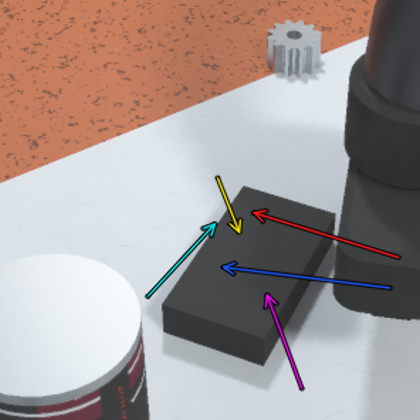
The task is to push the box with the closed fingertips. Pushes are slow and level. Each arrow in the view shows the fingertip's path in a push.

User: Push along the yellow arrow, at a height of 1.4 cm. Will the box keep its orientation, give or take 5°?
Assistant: No
